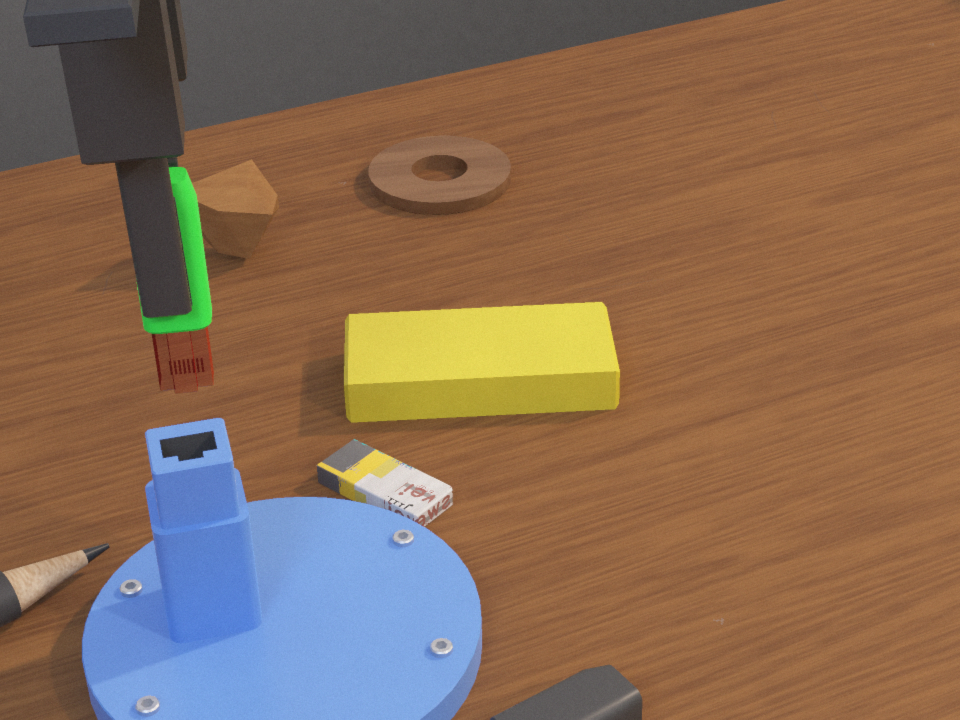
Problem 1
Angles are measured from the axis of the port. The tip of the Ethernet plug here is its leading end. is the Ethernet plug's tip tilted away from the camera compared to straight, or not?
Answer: no

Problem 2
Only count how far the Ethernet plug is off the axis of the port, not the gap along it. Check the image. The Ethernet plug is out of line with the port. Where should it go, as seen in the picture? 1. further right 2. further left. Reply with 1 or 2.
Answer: 2

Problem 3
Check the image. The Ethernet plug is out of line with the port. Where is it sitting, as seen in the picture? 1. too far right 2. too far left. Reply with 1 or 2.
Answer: 1

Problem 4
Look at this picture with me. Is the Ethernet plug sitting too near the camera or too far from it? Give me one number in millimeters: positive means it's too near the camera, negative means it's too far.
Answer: -2.1 mm

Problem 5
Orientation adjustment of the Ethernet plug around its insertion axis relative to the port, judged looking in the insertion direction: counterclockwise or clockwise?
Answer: counterclockwise

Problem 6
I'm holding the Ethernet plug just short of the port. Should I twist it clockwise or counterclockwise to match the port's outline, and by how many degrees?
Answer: Counterclockwise, 7.7 degrees.
